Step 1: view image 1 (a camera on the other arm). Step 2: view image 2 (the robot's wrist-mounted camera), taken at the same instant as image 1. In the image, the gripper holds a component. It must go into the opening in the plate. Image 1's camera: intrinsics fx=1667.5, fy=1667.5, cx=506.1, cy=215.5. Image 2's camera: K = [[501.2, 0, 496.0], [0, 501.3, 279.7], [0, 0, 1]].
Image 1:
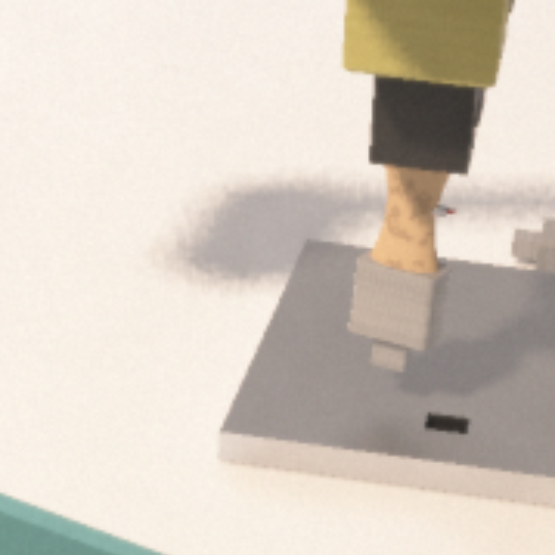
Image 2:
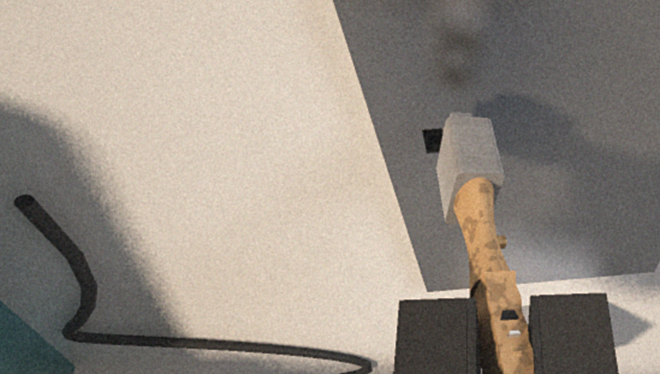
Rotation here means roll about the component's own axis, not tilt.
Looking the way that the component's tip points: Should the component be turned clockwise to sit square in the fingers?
no

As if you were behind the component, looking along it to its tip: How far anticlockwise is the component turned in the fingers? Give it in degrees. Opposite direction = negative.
-15

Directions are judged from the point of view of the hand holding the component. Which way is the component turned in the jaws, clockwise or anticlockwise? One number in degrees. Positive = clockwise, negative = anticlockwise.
15

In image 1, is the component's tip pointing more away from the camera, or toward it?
away

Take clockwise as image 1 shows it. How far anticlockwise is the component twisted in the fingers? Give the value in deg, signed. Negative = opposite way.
-15
